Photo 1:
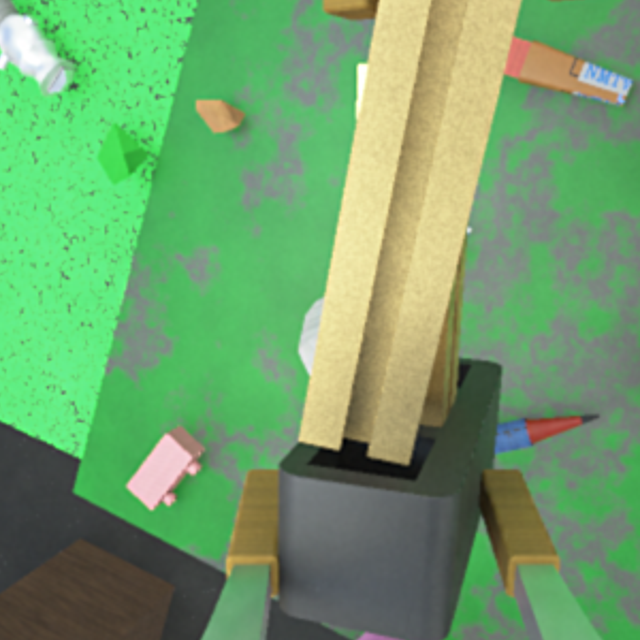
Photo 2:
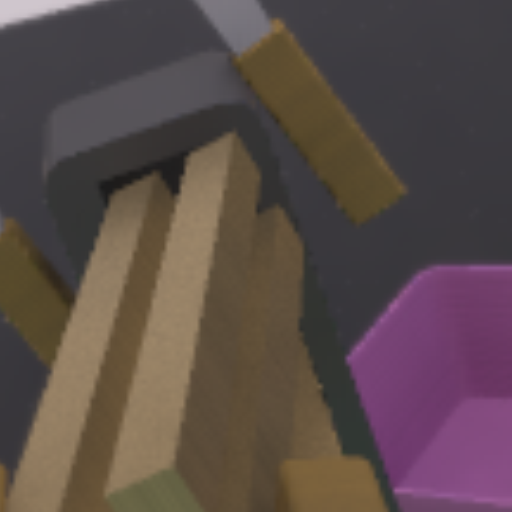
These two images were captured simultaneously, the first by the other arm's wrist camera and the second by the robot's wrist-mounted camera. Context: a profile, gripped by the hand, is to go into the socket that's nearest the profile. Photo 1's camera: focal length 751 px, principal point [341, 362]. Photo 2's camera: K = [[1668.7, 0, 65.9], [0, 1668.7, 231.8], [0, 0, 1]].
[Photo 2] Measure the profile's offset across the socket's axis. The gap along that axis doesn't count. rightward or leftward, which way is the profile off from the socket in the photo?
rightward

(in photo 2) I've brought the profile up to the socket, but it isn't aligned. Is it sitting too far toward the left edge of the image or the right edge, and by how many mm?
The right edge, 3.1 mm

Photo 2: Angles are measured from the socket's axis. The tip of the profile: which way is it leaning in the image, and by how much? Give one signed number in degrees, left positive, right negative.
-10°

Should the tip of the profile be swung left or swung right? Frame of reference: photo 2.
It should be swung left.

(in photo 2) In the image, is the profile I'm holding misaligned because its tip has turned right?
Yes

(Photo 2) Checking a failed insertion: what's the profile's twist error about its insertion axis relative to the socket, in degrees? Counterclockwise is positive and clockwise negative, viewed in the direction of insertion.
11°

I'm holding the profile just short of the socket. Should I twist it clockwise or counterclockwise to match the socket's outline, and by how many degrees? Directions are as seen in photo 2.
Clockwise, 11 degrees.
